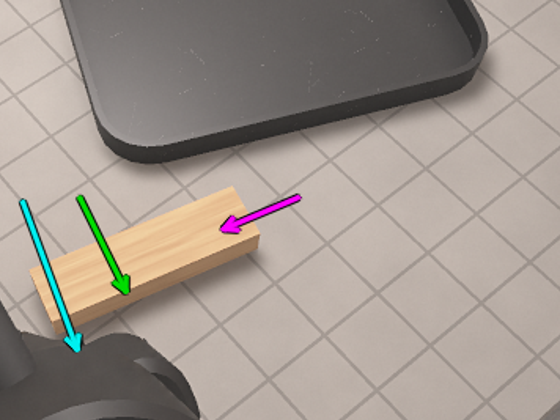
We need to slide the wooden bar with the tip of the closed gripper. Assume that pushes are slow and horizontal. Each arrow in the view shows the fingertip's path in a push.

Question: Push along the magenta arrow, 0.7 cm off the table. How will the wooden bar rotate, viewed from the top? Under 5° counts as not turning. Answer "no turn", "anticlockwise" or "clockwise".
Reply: no turn
